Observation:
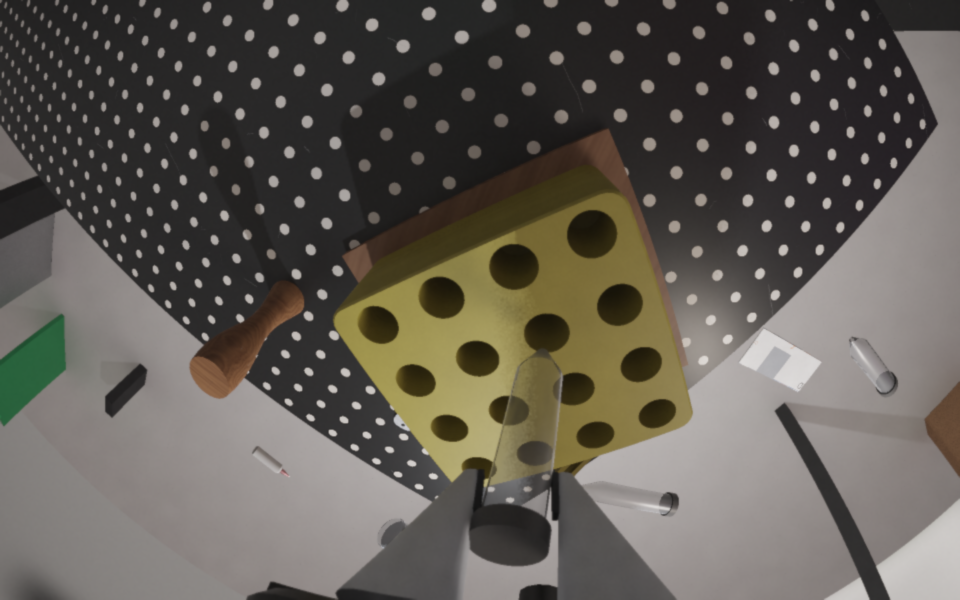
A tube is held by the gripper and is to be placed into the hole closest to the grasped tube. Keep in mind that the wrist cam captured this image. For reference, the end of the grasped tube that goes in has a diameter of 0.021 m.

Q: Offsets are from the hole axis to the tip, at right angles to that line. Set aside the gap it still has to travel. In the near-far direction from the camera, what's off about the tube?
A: It's too far from the camera.

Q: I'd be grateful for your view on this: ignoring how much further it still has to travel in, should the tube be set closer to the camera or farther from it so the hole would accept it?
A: closer
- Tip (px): (542, 352)
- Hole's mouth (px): (546, 333)
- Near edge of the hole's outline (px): (545, 313)
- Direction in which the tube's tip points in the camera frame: [0.21, -0.45, 0.87]
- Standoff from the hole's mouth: 13.4 mm
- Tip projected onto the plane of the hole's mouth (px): (542, 338)
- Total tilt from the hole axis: 6 degrees
